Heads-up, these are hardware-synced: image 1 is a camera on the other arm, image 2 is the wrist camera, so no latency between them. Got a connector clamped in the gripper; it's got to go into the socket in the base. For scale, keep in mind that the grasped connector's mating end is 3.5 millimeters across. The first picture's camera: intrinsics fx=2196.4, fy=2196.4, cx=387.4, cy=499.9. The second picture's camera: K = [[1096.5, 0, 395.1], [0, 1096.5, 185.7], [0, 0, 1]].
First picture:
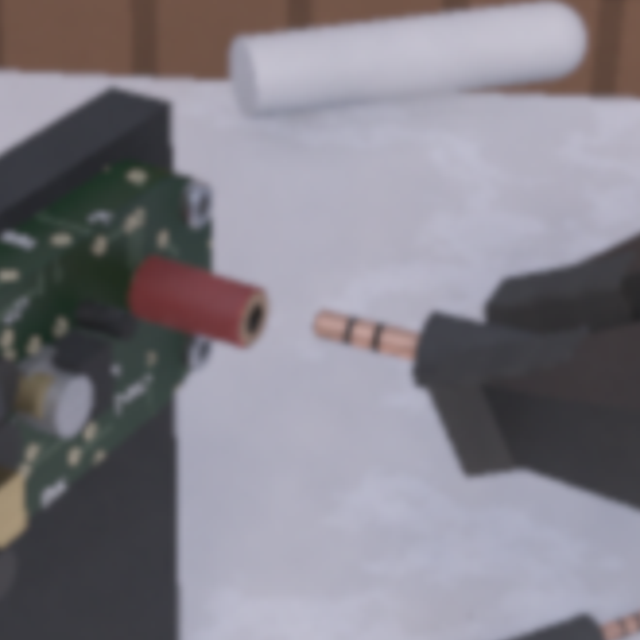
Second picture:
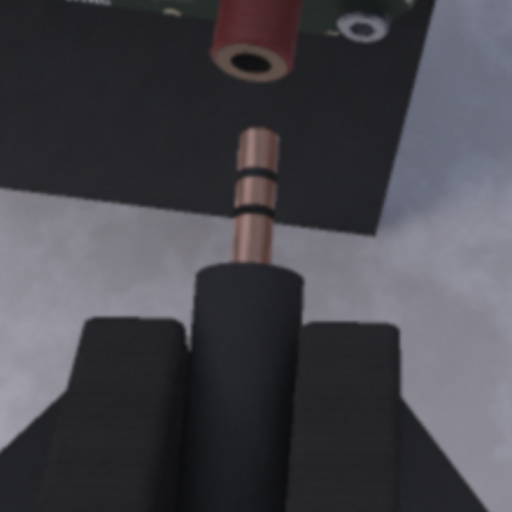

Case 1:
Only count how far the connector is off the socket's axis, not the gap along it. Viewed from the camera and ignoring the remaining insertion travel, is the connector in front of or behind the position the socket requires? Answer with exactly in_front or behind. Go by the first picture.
behind
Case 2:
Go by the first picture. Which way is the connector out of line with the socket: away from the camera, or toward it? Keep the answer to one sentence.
It is out of line away from the camera.
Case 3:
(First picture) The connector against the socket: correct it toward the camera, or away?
toward the camera
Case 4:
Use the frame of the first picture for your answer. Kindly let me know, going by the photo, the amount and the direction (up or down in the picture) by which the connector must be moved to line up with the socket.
Down, 2 mm
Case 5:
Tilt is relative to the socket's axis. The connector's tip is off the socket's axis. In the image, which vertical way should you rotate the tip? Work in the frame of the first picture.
Up
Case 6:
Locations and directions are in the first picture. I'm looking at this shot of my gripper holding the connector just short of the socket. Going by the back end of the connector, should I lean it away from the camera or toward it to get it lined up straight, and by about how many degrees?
Toward the camera, 4°
